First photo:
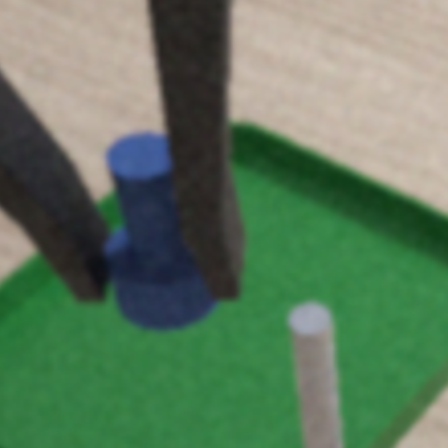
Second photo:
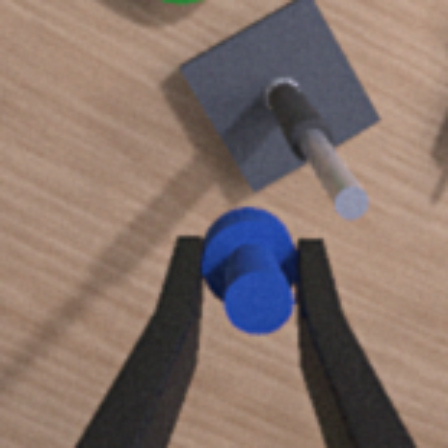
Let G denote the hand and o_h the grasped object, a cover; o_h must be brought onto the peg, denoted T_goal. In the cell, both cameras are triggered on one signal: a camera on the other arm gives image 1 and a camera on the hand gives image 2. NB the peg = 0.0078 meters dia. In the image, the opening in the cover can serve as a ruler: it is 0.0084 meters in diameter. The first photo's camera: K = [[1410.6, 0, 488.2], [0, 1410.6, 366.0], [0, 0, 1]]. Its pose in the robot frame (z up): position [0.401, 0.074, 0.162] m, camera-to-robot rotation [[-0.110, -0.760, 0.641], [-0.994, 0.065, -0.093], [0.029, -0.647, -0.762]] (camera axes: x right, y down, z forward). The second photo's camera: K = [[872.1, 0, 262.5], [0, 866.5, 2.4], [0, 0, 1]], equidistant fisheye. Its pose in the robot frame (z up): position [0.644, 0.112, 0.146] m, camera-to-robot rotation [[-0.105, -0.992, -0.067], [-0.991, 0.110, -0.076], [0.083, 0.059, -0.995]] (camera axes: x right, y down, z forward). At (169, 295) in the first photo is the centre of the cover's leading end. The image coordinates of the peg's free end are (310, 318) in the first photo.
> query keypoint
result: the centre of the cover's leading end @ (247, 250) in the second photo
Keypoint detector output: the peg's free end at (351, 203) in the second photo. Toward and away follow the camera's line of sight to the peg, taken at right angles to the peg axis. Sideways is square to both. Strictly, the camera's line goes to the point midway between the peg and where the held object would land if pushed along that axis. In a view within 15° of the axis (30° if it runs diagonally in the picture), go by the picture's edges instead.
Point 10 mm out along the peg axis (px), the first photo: (306, 282)
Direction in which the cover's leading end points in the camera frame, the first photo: [-0.03, 0.68, 0.73]
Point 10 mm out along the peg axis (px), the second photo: (360, 216)
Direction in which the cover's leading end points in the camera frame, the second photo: [-0.08, -0.01, 1.00]
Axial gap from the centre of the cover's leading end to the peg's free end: 12.3 mm
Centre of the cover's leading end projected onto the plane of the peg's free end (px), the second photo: (243, 231)
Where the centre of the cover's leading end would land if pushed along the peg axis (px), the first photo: (178, 340)
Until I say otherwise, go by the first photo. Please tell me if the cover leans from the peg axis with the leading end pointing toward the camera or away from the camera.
Toward
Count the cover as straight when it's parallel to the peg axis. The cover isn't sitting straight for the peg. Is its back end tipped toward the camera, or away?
Away
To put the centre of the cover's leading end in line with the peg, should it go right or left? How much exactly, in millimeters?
Right, 25.0 mm
